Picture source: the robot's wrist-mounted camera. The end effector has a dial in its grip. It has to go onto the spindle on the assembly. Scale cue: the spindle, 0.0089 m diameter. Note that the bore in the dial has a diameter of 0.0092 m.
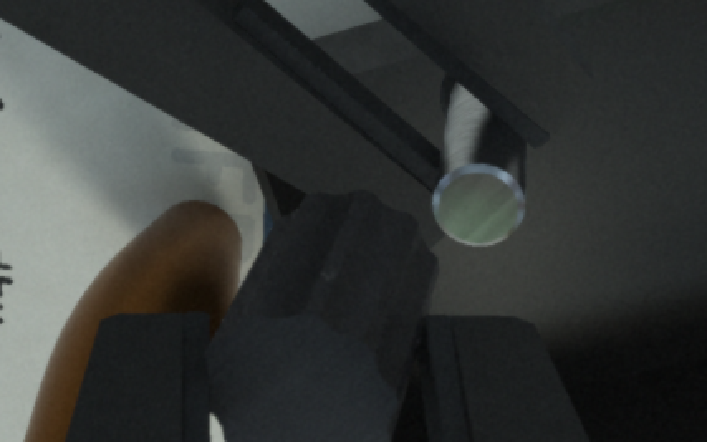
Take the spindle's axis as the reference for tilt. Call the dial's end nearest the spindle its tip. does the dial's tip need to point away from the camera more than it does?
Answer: yes

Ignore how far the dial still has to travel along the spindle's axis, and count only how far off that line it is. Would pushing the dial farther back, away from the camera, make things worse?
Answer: Yes

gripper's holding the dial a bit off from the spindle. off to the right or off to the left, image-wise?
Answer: to the left

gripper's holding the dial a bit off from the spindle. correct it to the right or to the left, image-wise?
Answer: to the right

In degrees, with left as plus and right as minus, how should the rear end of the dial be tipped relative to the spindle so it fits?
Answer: -4.2°
